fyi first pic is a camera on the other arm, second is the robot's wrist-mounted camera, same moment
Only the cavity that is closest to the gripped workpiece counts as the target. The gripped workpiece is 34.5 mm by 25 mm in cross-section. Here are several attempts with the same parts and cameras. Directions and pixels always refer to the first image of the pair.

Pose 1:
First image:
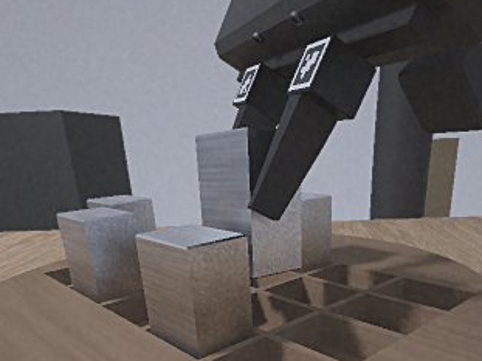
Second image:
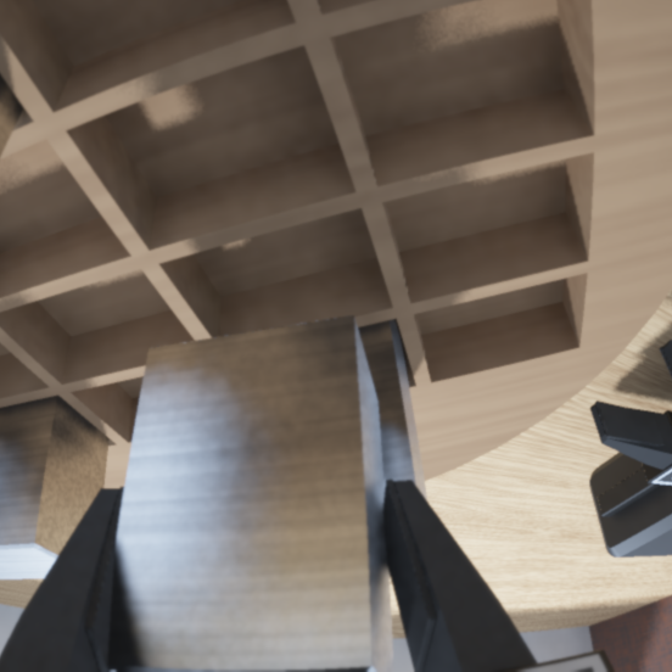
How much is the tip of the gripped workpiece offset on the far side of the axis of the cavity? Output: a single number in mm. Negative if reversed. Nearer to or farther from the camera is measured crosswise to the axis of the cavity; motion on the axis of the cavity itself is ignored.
2.0
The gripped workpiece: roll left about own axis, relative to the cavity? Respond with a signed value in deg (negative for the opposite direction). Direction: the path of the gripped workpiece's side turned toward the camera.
3
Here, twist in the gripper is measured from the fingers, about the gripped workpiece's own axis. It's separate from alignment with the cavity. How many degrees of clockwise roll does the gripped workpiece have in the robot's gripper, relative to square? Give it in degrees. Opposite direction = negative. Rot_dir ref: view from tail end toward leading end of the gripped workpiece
-17
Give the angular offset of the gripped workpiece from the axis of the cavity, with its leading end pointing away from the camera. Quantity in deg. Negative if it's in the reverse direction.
-4
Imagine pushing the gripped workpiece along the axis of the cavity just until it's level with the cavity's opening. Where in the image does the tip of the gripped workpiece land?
(254, 308)

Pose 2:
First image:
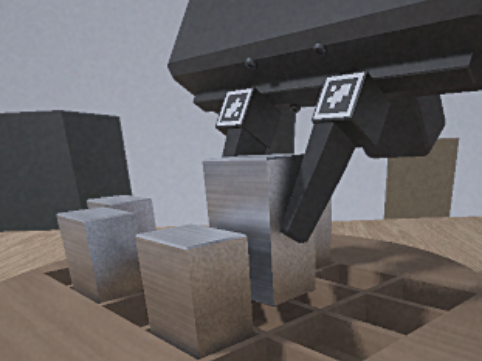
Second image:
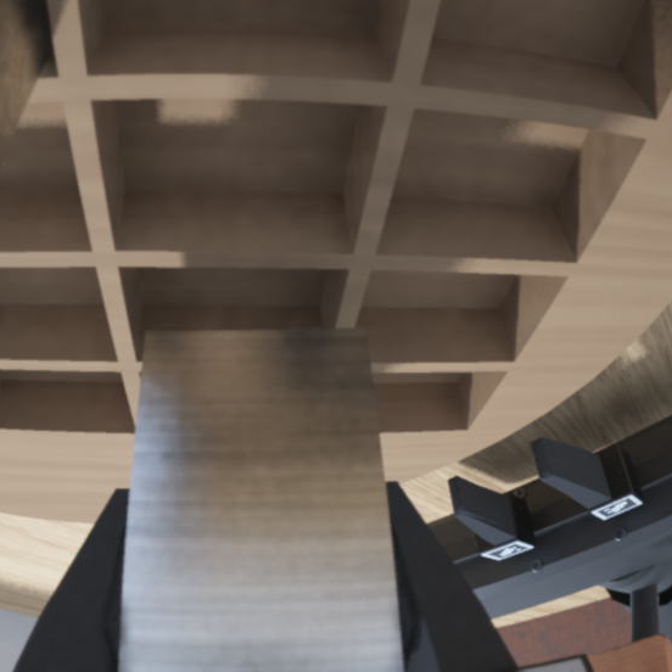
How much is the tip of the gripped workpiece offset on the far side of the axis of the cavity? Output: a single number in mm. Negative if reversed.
-3.7
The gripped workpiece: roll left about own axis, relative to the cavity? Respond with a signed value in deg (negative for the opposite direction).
-3
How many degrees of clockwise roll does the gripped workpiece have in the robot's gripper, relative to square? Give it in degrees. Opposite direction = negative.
0
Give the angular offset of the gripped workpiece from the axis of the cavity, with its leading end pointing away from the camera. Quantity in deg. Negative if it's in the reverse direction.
-1
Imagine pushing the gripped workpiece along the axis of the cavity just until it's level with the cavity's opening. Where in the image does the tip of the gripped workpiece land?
(265, 312)

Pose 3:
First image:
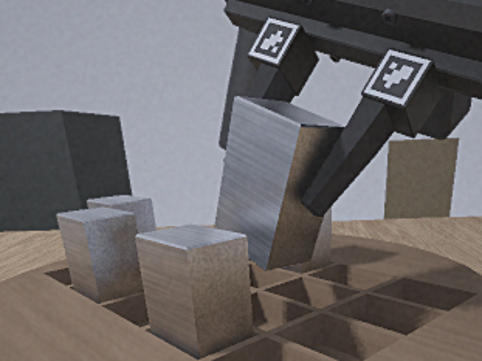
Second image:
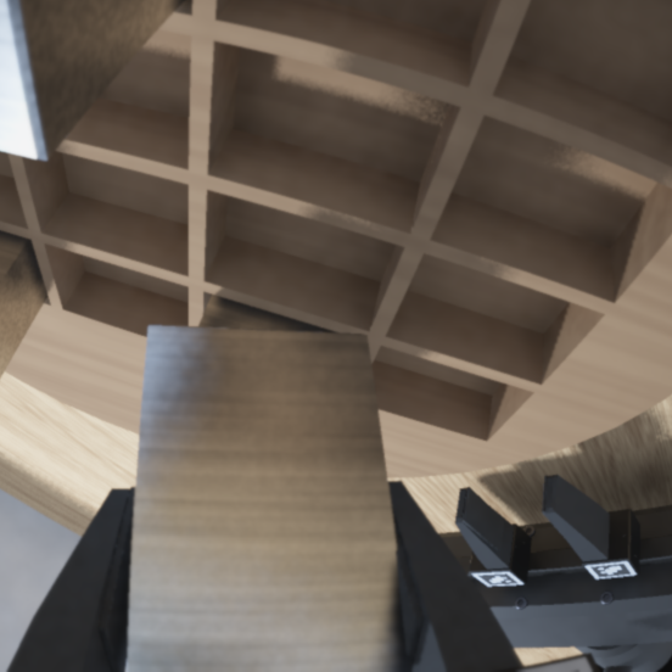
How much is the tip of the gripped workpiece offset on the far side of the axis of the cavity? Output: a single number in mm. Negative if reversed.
2.2
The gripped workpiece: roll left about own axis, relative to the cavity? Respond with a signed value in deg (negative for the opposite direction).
1
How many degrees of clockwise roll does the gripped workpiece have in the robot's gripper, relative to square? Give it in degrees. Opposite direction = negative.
7
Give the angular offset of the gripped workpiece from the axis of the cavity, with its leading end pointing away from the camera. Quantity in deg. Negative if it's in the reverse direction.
12
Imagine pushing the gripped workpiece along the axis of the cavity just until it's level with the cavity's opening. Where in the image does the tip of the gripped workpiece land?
(264, 307)

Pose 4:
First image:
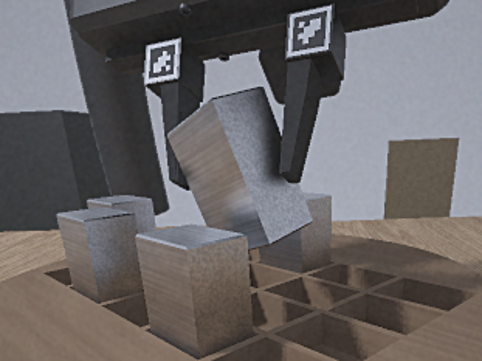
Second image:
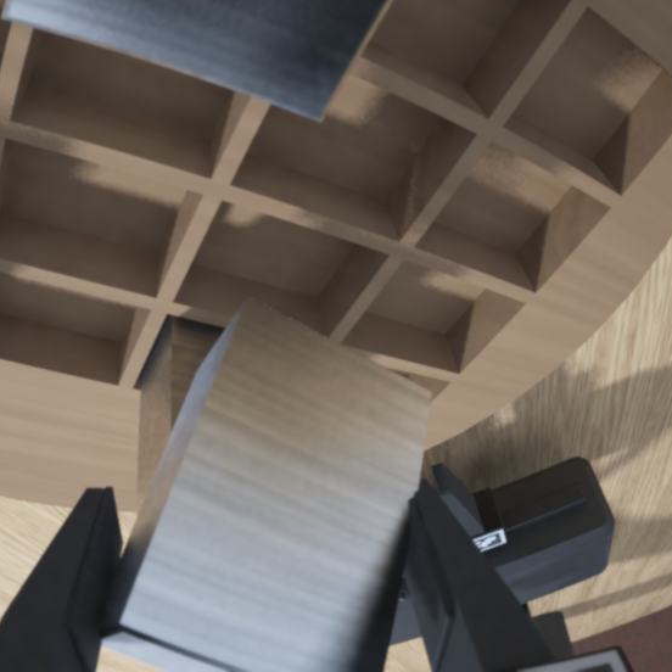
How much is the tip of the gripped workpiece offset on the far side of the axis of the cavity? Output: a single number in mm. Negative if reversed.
2.3
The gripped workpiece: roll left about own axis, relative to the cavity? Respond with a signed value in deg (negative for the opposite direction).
0
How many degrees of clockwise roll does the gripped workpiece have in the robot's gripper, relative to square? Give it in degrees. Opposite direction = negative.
24
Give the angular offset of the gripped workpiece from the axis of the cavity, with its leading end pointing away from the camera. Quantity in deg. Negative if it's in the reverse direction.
-6
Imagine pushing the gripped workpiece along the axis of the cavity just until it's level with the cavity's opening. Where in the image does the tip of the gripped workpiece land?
(268, 307)

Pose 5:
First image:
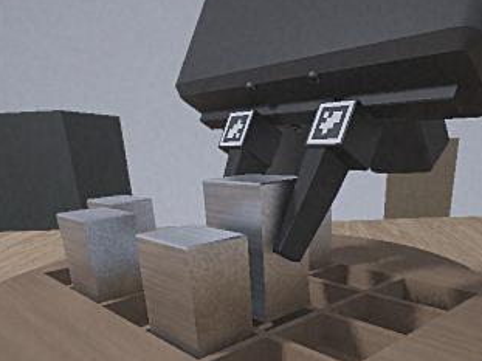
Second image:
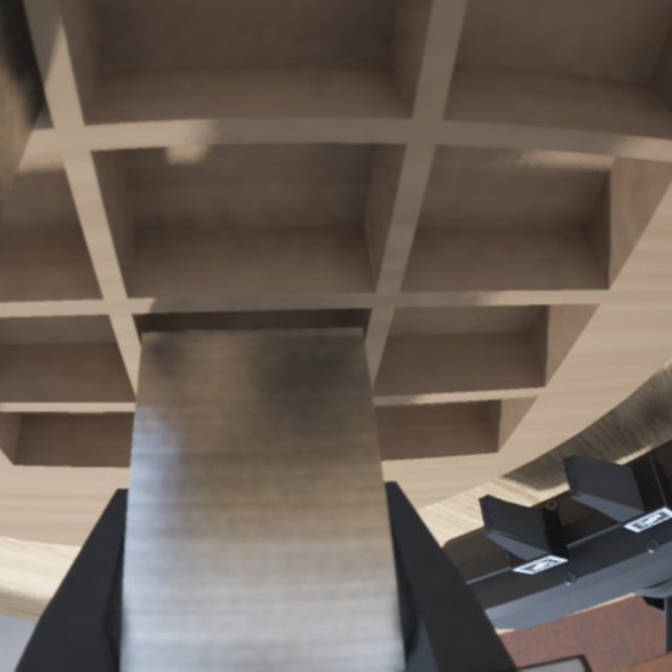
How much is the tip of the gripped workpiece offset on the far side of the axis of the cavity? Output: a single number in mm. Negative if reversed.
0.0
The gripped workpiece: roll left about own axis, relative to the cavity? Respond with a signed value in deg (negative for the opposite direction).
0
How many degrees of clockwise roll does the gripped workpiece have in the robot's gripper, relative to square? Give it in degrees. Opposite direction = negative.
0
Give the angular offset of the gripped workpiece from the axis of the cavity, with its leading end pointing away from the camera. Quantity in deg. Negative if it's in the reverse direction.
0
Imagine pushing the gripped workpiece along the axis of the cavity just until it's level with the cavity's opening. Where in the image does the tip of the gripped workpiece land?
(261, 309)

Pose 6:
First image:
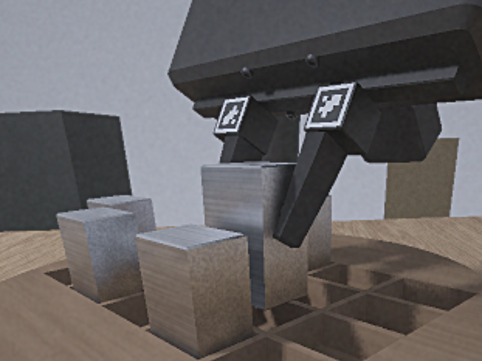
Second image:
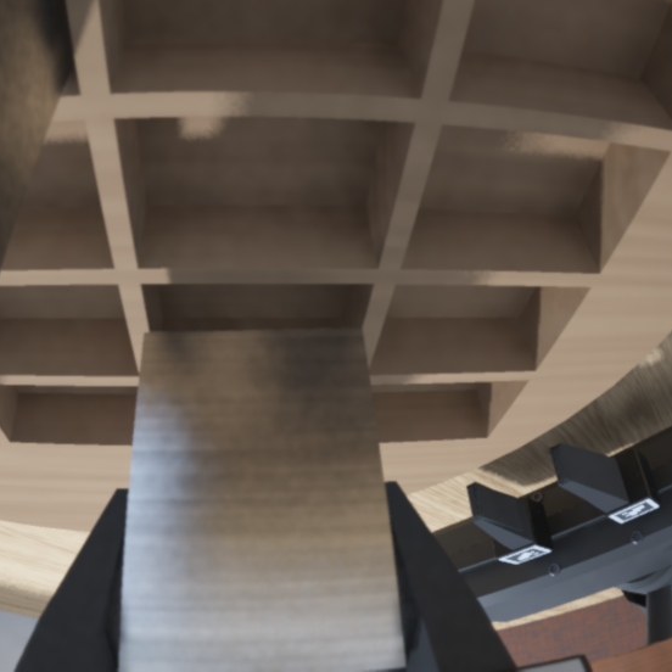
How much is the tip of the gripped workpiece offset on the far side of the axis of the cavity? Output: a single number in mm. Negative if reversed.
-0.2
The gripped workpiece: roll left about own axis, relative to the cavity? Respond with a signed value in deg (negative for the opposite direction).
-2
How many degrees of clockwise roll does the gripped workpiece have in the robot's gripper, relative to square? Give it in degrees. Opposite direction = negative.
0
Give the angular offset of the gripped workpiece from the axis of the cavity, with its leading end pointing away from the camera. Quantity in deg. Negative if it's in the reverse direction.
-1
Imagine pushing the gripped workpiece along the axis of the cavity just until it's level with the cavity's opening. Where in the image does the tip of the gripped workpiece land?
(258, 309)
